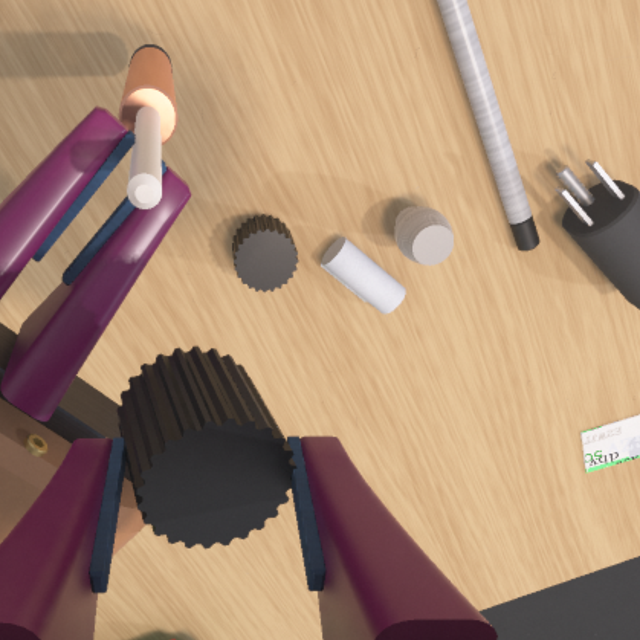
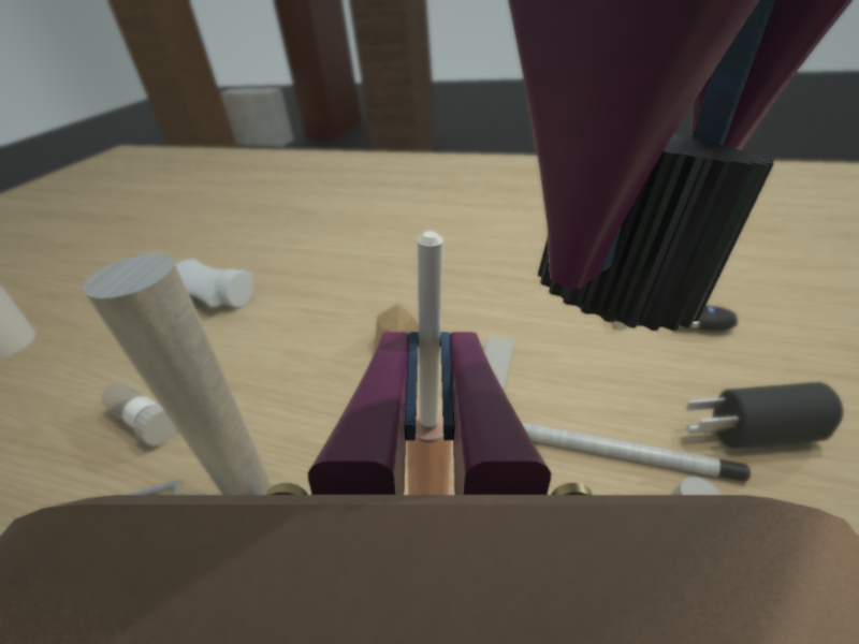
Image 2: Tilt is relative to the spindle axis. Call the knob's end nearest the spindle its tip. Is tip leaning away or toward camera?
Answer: toward
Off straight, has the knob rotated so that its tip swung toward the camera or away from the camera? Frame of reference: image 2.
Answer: Toward the camera
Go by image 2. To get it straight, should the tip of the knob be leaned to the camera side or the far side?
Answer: Lean it 8° to the far side.
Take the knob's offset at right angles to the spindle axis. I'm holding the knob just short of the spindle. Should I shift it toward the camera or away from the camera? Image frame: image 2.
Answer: I should shift it away from the camera.
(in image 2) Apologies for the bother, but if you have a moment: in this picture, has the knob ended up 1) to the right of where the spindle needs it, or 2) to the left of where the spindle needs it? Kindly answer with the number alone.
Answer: 1
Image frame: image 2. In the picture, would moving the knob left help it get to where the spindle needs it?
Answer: Yes
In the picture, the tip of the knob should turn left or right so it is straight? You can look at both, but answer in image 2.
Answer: right
